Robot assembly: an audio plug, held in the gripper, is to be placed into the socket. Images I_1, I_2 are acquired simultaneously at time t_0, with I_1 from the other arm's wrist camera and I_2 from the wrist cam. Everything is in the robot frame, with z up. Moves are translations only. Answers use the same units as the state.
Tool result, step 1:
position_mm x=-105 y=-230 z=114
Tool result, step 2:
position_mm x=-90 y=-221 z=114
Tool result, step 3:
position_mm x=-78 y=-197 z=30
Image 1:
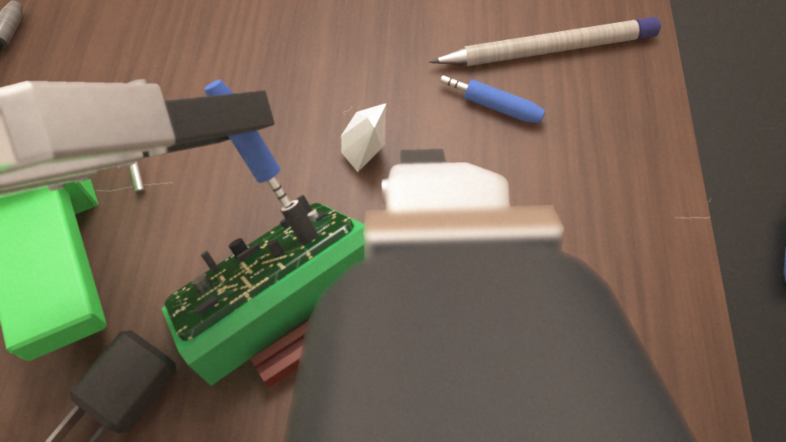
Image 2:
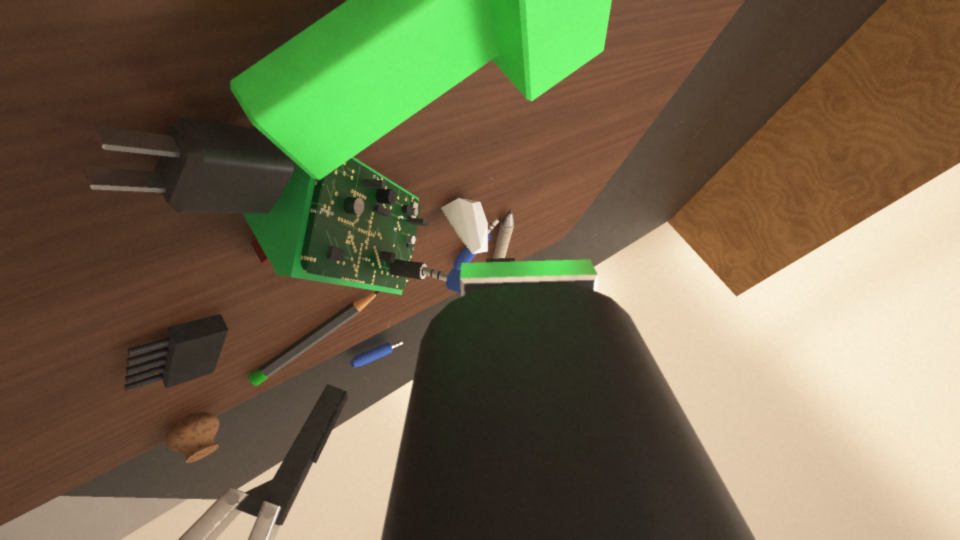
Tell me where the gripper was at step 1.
x=-105 y=-230 z=114
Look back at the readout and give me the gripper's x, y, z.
x=-78 y=-197 z=30
